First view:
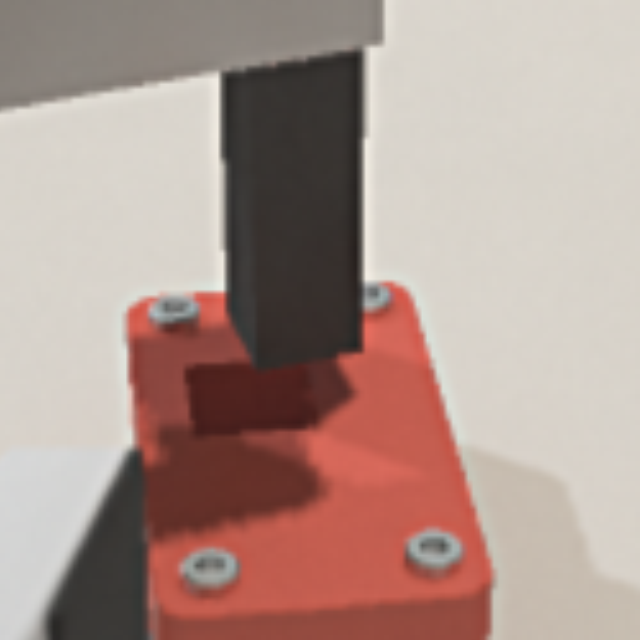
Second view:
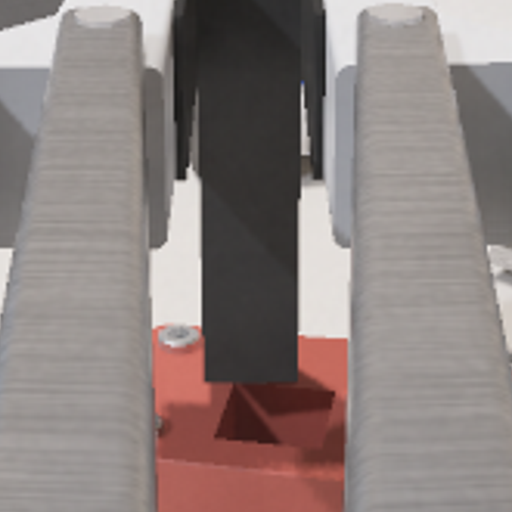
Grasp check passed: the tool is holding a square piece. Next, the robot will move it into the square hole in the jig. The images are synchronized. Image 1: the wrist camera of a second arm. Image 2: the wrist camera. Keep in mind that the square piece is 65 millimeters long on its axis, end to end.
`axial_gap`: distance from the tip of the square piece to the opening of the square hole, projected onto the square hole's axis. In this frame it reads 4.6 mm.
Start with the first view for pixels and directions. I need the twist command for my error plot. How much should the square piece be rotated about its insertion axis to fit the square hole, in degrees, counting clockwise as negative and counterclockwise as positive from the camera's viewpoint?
-10.5°
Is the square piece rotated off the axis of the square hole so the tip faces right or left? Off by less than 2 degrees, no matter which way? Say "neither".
neither
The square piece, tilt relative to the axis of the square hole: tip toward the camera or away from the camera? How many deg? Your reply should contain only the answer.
0.0 degrees
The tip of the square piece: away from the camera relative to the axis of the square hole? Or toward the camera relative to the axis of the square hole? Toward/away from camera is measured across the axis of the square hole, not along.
away
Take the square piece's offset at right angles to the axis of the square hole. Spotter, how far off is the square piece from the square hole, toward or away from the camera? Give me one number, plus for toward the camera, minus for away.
-4.7 mm
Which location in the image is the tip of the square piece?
(293, 334)
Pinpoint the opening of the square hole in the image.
(250, 396)
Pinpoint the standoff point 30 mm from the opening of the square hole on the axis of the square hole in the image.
(244, 146)
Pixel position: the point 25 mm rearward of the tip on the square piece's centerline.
(291, 127)
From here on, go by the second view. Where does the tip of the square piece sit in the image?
(250, 359)
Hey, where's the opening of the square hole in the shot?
(276, 414)
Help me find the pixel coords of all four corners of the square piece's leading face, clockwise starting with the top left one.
(206, 336), (295, 336), (297, 383), (203, 384)
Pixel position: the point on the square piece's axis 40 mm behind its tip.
(249, 66)
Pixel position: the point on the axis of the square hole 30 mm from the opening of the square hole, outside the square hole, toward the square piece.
(277, 200)
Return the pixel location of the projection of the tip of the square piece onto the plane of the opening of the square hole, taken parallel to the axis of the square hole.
(250, 389)
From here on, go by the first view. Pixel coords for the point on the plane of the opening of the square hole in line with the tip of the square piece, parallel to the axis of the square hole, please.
(293, 370)
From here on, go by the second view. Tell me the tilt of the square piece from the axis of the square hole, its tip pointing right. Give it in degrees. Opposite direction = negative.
0.0
